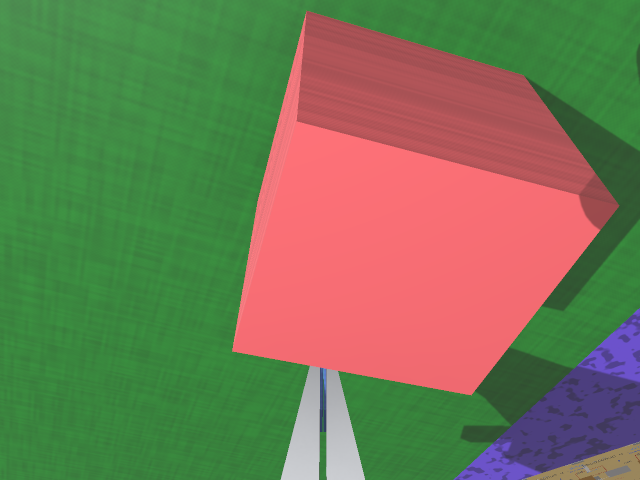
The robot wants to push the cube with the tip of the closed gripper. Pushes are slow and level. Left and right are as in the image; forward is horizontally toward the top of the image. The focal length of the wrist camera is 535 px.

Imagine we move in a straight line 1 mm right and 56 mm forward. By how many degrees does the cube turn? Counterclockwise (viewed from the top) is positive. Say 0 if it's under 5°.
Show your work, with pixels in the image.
The push goes from [323, 367] to [327, 198].
In the image, it goes mostly up.
The center of mass is at [388, 202]. Projected to the push's height, it's at [390, 215].
The push's line passes left of the center of mass.
Pushing up, left of the center of mass, turns it clockwise.
Answer: -25

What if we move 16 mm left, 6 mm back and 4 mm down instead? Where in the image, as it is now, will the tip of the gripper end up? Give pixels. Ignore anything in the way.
[269, 368]

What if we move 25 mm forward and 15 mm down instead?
[323, 262]

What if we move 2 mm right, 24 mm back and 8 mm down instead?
[330, 393]

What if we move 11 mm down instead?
[323, 335]
